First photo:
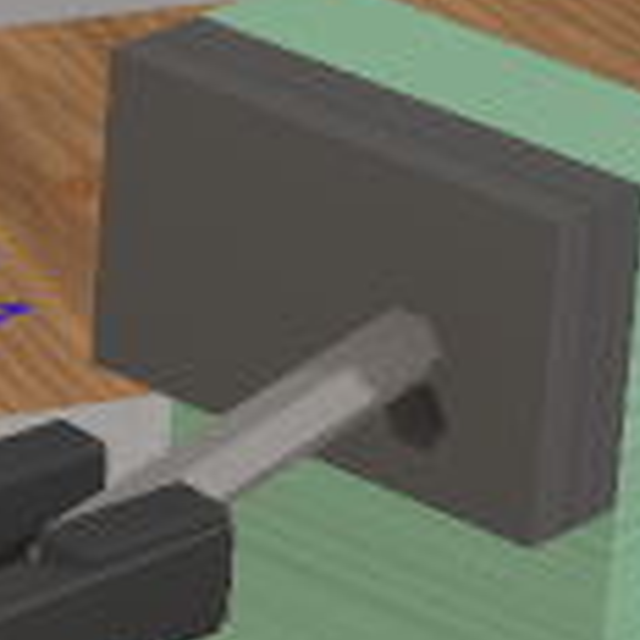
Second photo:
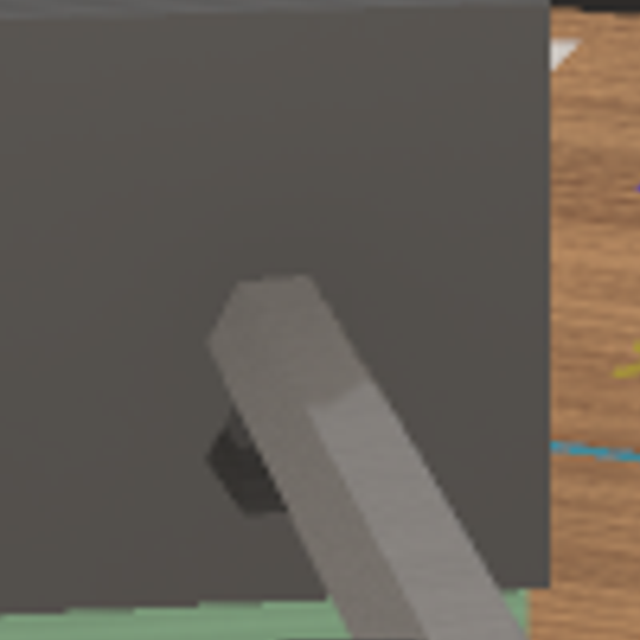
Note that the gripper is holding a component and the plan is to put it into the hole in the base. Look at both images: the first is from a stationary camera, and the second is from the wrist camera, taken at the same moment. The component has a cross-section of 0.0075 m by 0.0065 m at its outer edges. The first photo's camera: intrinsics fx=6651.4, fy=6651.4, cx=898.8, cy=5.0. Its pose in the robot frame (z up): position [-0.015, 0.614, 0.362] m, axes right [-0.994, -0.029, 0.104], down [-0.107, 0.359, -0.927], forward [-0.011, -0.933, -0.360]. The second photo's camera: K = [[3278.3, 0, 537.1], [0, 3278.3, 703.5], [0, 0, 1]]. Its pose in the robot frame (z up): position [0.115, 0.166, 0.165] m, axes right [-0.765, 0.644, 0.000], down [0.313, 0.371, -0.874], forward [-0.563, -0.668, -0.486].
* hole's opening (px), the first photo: (415, 414)
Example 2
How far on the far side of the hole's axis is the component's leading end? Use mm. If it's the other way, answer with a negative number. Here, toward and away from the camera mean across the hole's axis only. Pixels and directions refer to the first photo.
-4.9
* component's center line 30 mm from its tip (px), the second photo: (404, 574)
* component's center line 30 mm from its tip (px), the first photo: (245, 448)
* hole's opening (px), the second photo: (277, 456)
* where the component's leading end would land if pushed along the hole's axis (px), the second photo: (272, 319)
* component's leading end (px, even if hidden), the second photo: (274, 332)
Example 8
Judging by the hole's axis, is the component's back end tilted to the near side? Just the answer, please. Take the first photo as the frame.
yes
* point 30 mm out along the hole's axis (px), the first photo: (210, 506)
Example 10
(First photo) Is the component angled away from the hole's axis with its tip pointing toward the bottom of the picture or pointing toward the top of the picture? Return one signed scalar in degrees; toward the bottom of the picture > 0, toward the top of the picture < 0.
-5
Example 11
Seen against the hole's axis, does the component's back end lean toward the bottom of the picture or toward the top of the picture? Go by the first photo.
down
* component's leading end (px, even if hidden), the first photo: (409, 343)
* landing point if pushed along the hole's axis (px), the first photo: (422, 337)
